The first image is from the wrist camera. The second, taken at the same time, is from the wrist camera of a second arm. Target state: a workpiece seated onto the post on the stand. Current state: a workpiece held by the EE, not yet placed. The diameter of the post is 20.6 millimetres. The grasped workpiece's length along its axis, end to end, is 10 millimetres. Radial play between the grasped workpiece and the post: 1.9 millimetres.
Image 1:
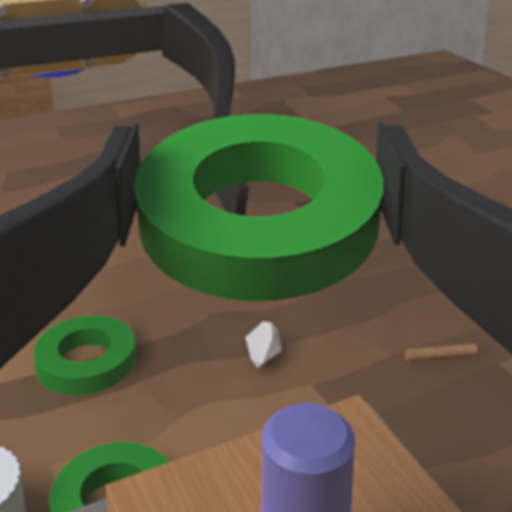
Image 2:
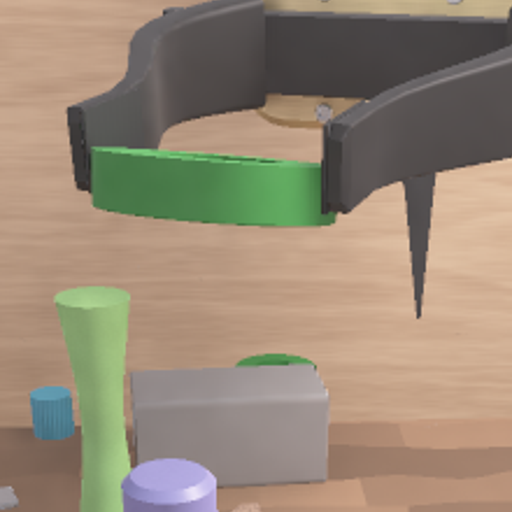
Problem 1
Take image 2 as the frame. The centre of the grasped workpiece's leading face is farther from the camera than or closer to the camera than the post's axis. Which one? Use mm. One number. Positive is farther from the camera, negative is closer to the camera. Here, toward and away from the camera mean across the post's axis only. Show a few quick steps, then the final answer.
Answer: Image 2: bottom at (214, 213), post at (168, 474)
Image 1: bottom at (259, 218), post at (308, 430)
Let g be the gap along the axis, d the offset away from image 2's camera, and s the offset to the right in image 2
s ≈ 11.2 mm
In image 2 it looks 48.3 mm out along the axis: 0.91 g + 0.42 d - 0.01 s = 48.3
In image 1 it looks 37.1 mm out along the axis: 0.73 g - 0.58 d - 0.35 s = 37.1
Solving: g = 54.3 mm, d = -2.4 mm
Answer: -2.4
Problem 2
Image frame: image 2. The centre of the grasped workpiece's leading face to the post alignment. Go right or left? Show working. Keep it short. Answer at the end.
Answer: Bottom at (214, 213), post at (168, 474)
Gap along the axis ≈ 54.2 mm
Pushed straight on, it lands at (220, 477)
Its miss has a component of 52.0 px right
Scale that way ≈ 4.65 px/mm
Offset = 52.0 / 4.65 = 11.2 mm
Answer: Left
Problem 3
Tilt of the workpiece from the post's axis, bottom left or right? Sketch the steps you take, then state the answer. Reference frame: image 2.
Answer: Bottom at (214, 213)
10 mm back along its center line: (217, 155)
If it were straight, that would be at (213, 156)
The difference has a component of 3.9 px right
At about 5.44 px/mm, that's 3.9 / 5.44 = 0.7 mm
Its rear end leans asin(0.7 / 10) = 4° that way, so its bottom points left
Answer: Left
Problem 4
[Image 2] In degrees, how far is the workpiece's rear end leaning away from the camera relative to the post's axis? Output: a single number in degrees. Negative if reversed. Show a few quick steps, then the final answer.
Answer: If it were straight, the workpiece would be seen about 78° from end-on
It's seen about 86° from end-on
Its rear end leans 86 - 78 = 8° farther from the camera, so its bottom points closer to the camera
Answer: 8
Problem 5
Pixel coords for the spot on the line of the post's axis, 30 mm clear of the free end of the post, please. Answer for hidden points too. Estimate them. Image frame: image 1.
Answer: (312, 314)
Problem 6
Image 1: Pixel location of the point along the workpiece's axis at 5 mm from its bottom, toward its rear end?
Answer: (258, 197)
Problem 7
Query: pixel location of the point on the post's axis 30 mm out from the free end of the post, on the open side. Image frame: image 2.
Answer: (161, 337)
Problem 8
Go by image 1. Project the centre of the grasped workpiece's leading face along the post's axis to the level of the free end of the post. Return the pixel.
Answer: (258, 440)
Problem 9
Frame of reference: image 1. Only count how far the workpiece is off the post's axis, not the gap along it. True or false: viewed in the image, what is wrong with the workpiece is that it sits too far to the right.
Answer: False
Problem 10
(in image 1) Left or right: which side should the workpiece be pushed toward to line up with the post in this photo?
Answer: right
